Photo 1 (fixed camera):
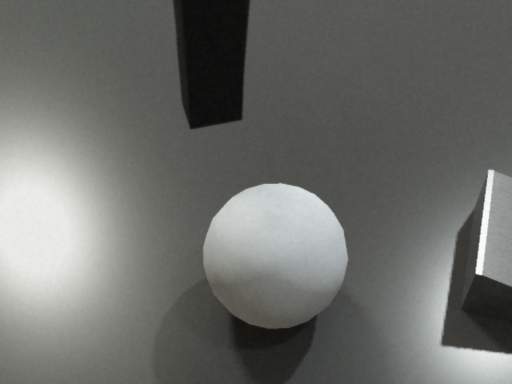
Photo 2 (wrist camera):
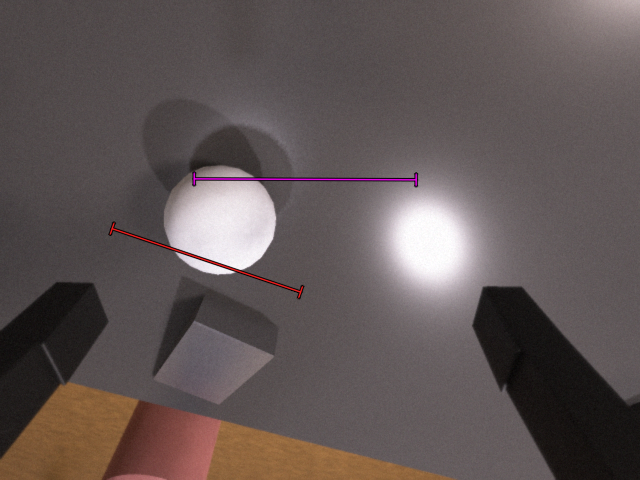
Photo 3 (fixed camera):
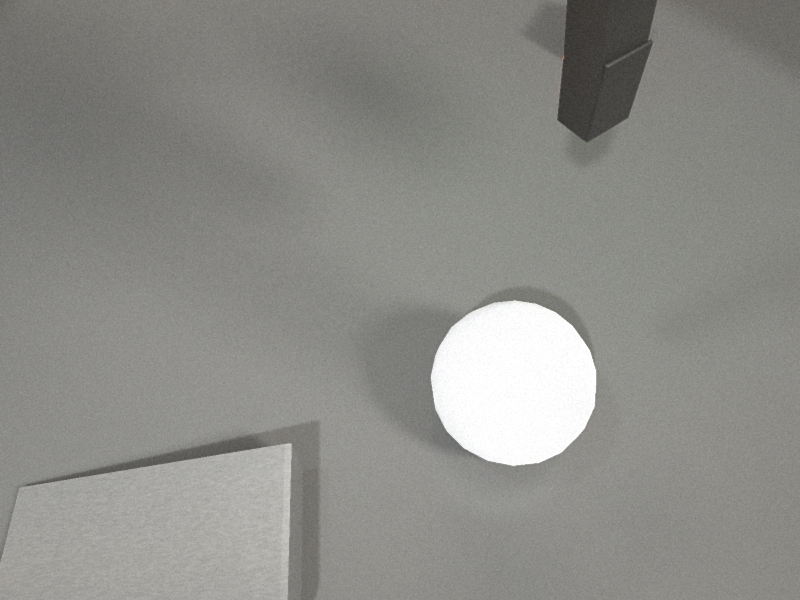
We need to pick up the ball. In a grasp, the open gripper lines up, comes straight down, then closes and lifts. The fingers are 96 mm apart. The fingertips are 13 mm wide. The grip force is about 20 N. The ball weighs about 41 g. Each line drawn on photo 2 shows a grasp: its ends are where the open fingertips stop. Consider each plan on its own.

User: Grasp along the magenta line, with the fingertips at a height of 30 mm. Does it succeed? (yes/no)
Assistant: no

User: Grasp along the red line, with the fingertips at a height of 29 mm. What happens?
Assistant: It slips out as the fingers close.
